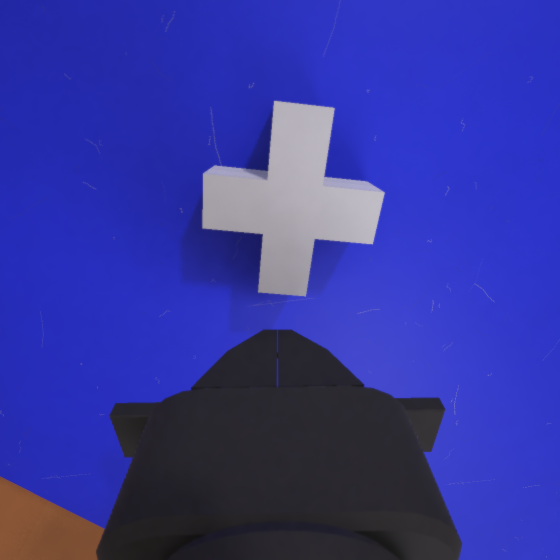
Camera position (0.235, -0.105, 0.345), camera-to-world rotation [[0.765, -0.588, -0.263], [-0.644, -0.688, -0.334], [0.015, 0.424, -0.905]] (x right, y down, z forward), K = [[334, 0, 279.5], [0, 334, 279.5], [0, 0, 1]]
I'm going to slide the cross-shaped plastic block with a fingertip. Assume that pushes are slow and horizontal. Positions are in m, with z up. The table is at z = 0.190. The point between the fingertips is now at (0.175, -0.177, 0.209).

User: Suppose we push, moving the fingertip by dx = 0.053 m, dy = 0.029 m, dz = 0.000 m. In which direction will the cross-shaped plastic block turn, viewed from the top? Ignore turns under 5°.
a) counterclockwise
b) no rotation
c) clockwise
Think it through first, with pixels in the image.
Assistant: The push goes from (277, 334) to (329, 221).
In the image, it goes mostly up.
The center of mass is at (290, 203).
The push's line passes right of the center of mass.
Pushing up, right of the center of mass, turns it counterclockwise.
Answer: a
